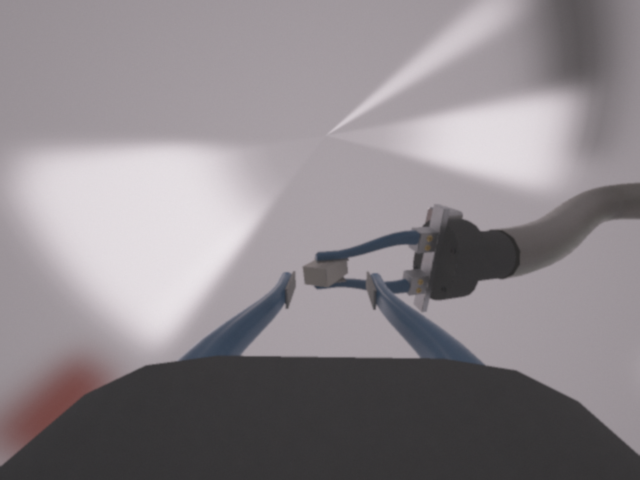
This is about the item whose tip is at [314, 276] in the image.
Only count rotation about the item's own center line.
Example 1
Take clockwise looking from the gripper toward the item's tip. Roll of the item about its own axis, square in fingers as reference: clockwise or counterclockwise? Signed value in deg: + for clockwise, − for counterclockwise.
14
